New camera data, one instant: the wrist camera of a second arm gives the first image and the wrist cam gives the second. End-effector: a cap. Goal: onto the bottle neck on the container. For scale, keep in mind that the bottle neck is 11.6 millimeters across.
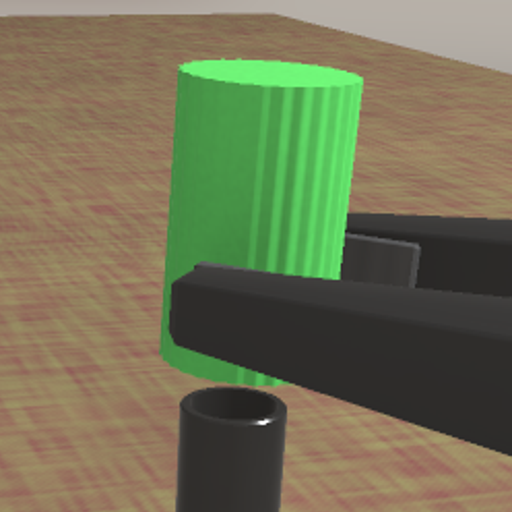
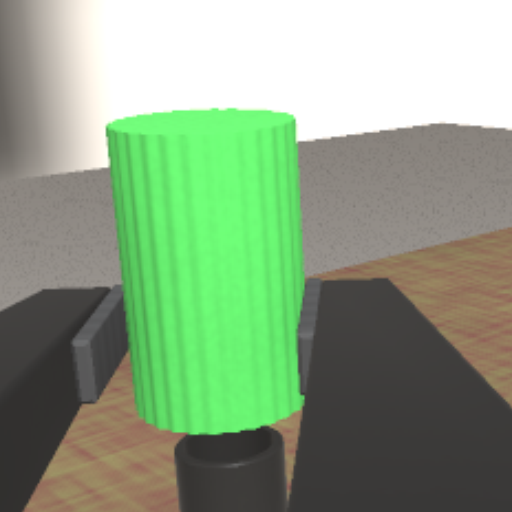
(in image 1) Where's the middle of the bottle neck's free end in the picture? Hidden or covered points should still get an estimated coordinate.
[233, 404]

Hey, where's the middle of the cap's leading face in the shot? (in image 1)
[243, 356]

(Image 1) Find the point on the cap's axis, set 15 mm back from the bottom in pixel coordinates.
[256, 215]

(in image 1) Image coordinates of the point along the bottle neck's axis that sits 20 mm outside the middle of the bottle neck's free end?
[244, 218]

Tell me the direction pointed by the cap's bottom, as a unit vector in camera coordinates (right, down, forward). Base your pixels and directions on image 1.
[-0.05, 0.90, 0.43]

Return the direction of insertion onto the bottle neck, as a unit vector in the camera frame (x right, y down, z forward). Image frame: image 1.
[-0.02, 0.91, 0.42]

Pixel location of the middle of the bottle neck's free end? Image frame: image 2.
[229, 442]

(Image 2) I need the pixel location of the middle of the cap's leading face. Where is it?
[224, 397]

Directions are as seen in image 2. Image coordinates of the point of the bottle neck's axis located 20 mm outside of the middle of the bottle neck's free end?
[214, 260]

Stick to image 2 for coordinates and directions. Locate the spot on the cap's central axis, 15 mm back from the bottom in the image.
[213, 259]

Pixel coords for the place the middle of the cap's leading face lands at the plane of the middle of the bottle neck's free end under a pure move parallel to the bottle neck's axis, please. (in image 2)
[228, 445]

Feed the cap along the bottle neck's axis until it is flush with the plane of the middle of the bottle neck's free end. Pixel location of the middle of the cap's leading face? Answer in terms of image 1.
[240, 405]

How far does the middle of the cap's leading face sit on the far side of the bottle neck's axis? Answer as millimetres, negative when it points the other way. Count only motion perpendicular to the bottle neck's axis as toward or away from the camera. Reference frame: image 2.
-0.8

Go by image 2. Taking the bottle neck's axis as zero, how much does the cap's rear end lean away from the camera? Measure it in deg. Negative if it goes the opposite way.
-2

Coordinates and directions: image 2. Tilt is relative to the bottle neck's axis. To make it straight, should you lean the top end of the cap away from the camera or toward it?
away

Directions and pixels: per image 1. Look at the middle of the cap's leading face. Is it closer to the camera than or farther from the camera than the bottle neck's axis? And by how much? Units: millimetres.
0.3 mm closer
